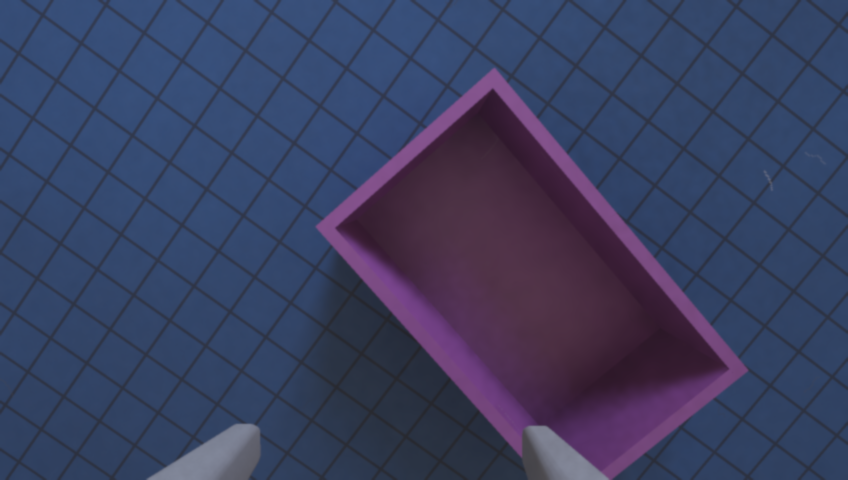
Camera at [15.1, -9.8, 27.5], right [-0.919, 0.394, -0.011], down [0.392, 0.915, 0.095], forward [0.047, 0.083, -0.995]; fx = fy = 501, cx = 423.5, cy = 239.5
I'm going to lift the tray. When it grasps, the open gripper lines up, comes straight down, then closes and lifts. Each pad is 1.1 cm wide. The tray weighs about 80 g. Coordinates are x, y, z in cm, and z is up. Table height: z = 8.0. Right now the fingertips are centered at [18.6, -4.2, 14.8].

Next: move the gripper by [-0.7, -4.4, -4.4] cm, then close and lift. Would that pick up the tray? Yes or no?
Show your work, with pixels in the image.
Open fingertips: [267, 259] and [468, 259]
Their height above the table: 2.4 cm
Way in: clear.
The fingers overlap it by 2.4 cm from their tips.
Width at the pads: 1.5 cm
Once gripped, the pads press on it head-on.
Weight: about 80 g
Center of mass: [516, 281], 5.1 cm horizontally from the middle of where it's gripped
The pads can hold that.
Answer: Yes

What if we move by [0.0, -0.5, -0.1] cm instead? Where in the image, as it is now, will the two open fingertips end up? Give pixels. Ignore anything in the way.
[253, 425] and [514, 427]

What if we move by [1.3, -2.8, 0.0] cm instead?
[171, 366] and [435, 367]
